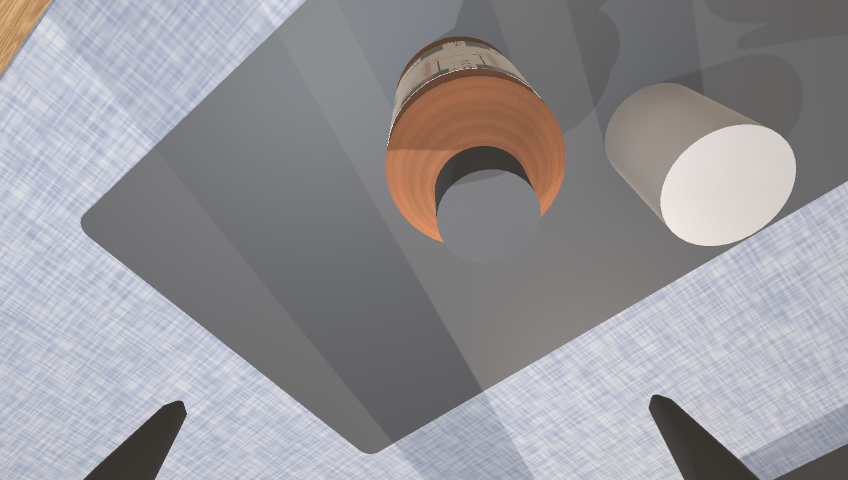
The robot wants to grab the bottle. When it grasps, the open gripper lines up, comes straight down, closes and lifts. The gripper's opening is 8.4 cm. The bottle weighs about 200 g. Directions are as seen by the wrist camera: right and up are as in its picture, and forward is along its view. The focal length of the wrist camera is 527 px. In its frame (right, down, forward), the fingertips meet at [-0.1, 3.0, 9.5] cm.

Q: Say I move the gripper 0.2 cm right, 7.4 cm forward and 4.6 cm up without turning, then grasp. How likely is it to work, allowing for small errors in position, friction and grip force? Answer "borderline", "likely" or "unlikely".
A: borderline

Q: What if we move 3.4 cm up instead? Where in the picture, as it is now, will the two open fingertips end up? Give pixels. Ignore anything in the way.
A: [185, 217] and [650, 212]
